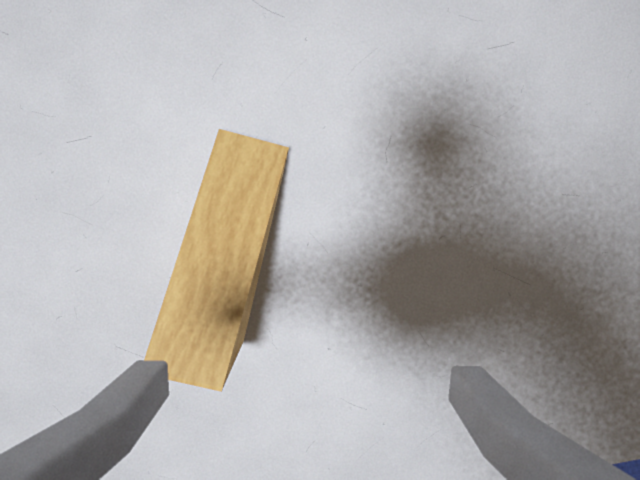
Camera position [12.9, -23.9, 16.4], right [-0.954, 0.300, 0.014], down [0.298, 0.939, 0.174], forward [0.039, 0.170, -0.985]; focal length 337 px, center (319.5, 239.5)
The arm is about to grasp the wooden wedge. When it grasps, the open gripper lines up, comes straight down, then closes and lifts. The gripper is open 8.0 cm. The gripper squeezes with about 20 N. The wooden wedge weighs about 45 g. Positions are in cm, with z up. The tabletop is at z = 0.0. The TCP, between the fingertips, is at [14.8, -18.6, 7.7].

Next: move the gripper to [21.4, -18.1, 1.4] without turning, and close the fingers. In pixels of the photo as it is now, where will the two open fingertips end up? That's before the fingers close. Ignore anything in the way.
[100, 351] and [268, 354]

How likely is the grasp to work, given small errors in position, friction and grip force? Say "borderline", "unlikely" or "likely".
unlikely
